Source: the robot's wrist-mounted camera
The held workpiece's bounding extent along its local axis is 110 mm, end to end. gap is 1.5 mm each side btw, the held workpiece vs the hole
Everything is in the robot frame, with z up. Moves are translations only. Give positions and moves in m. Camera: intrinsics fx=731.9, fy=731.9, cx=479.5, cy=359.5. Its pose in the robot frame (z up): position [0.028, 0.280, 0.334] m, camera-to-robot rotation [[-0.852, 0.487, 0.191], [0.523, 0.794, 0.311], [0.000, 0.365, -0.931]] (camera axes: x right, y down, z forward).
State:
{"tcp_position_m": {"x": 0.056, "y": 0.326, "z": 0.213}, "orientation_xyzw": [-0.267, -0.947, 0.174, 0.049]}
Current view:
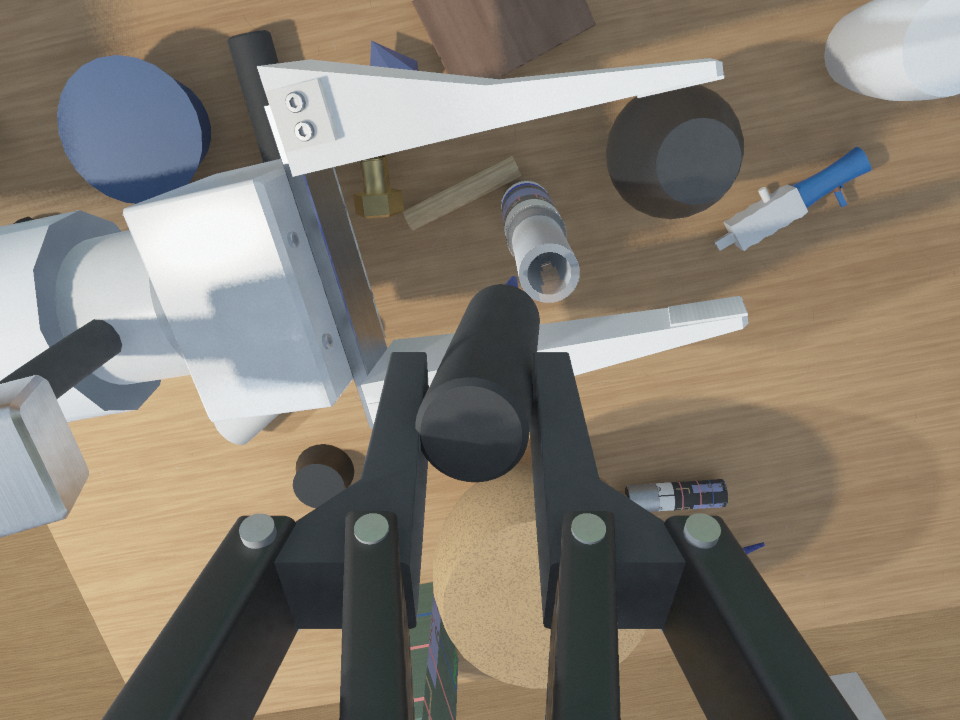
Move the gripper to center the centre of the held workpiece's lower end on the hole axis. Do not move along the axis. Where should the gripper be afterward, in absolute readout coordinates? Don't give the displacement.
{"x": 0.046, "y": 0.331, "z": 0.213}
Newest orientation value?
[-0.267, -0.947, 0.174, 0.049]
